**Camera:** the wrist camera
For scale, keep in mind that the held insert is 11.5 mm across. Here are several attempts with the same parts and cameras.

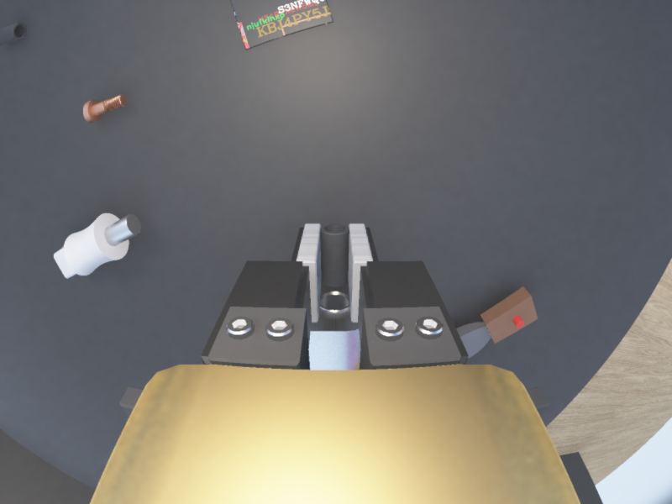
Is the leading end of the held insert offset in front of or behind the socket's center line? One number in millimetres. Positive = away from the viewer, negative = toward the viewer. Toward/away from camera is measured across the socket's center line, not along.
0
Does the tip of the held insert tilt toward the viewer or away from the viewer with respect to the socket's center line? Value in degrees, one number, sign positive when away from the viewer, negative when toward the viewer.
0.0
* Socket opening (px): [334, 300]
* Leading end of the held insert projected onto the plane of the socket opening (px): [334, 300]
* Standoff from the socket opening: 11 mm

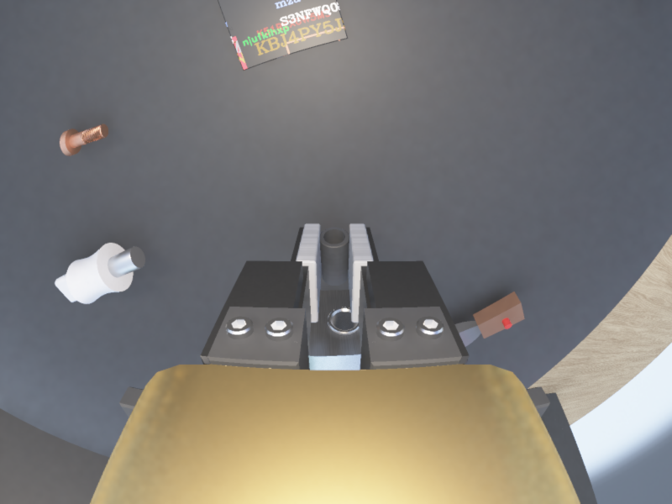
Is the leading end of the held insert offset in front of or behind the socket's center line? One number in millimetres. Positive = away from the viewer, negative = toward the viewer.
+5
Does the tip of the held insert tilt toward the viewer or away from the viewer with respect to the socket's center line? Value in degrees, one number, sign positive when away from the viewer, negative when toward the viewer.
+7.8
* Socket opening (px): [344, 319]
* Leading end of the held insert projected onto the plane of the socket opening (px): [334, 310]
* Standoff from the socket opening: 24 mm

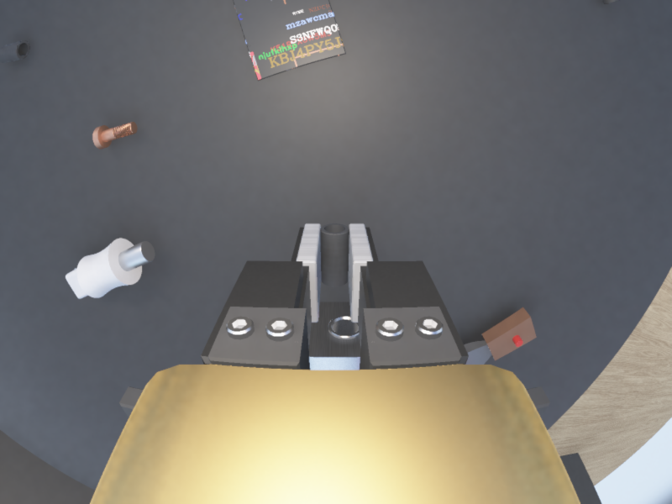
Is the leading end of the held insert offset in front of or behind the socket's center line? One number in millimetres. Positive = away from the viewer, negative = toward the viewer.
0
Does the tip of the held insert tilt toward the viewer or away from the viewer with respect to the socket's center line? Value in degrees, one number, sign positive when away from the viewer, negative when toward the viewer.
0.0
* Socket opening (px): [345, 325]
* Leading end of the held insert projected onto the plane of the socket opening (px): [334, 325]
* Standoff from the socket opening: 25 mm

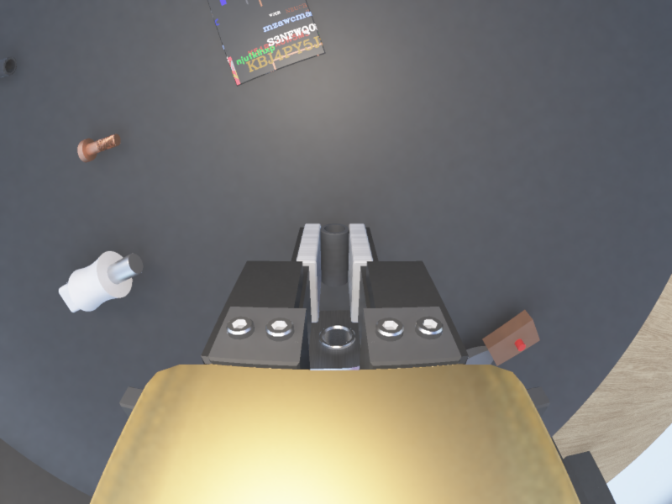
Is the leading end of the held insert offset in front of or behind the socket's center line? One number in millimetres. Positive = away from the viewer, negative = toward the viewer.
+6
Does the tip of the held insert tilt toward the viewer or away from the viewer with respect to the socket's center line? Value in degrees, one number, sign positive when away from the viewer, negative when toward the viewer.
+1.1
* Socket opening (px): [337, 335]
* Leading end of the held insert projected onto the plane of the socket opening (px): [336, 326]
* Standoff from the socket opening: 25 mm

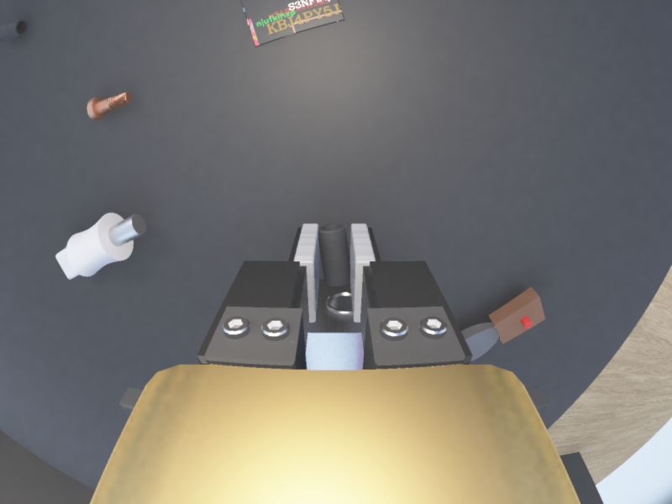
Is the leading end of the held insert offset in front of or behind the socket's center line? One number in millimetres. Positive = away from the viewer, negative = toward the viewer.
+1
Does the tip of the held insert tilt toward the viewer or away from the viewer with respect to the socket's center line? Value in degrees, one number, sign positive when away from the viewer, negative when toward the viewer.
-4.8
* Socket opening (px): [345, 301]
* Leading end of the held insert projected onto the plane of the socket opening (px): [337, 300]
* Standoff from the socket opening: 11 mm

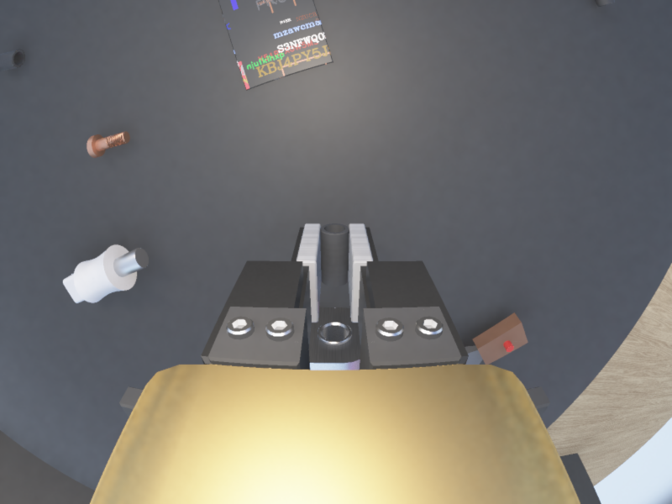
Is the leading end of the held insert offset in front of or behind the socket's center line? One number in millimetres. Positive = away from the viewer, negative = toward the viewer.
0
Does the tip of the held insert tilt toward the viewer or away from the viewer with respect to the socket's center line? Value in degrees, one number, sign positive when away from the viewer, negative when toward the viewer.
0.0
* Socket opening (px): [334, 331]
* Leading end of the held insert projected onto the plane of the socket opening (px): [334, 331]
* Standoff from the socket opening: 29 mm

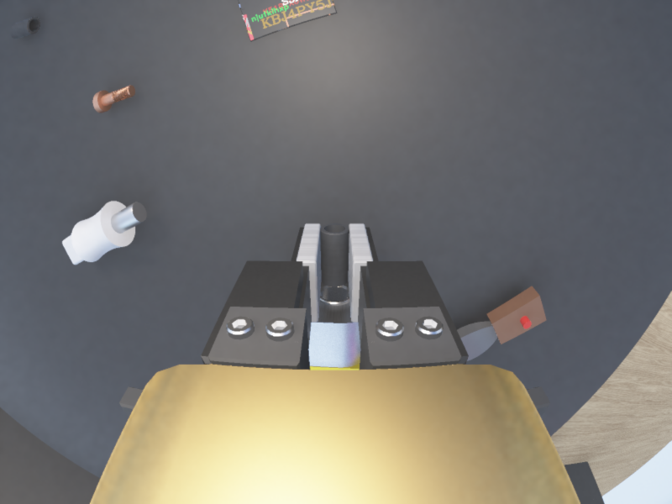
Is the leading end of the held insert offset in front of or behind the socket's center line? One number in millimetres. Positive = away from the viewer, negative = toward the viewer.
0
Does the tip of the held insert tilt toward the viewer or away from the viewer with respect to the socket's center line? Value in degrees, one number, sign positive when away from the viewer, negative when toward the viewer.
0.0
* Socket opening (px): [335, 292]
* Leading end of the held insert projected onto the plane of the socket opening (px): [334, 292]
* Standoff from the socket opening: 6 mm

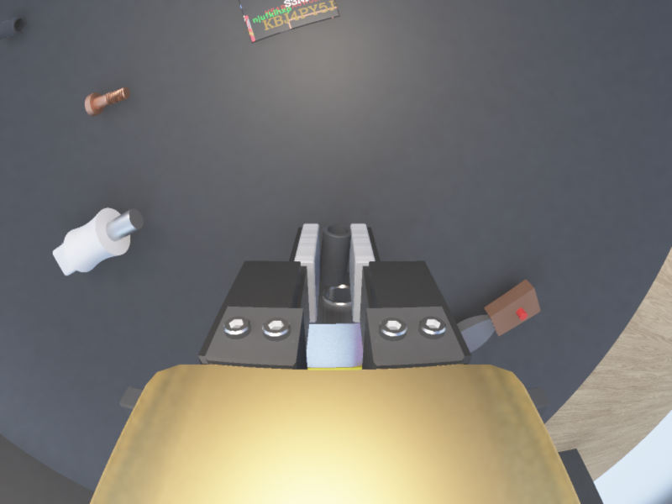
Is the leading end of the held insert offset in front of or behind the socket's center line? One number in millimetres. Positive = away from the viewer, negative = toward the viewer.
0
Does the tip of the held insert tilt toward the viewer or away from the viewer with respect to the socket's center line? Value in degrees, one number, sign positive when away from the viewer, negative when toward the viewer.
+3.8
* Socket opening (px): [341, 293]
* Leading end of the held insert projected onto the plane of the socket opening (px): [332, 293]
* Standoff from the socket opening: 7 mm
